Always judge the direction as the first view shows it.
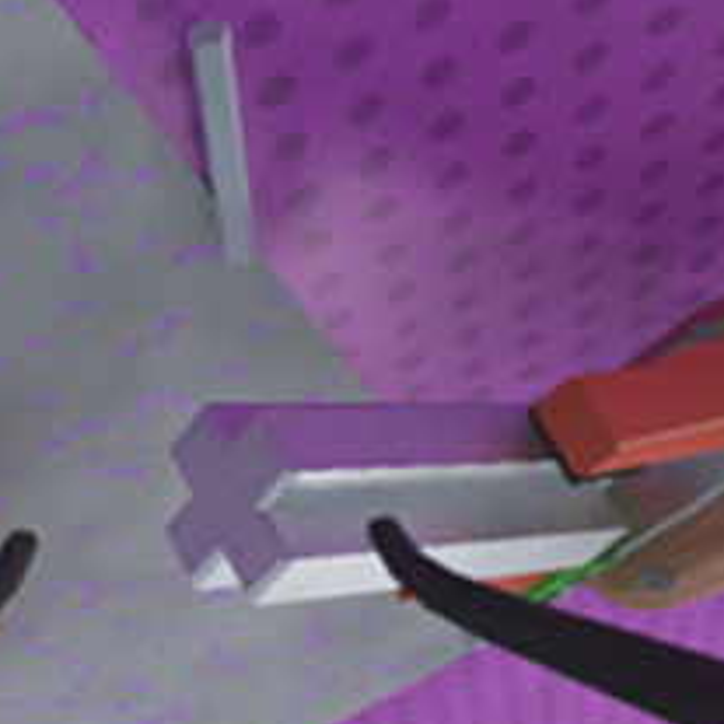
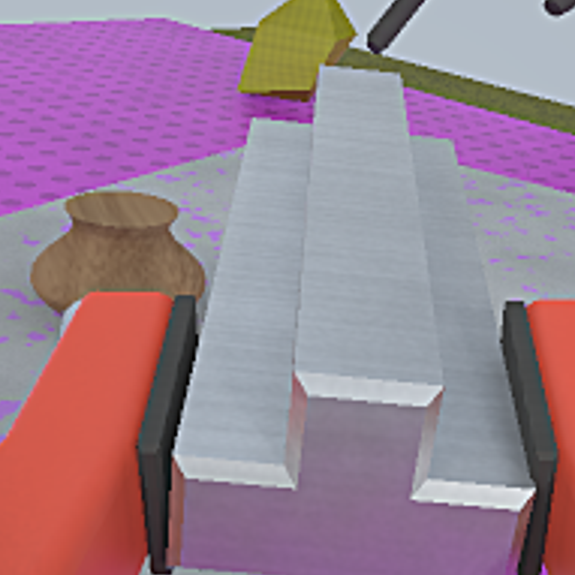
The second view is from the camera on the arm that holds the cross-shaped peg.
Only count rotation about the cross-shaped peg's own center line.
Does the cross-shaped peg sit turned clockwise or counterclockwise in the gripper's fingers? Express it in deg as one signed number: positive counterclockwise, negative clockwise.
5.8
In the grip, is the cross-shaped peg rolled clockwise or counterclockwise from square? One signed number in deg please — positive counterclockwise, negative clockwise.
5.8
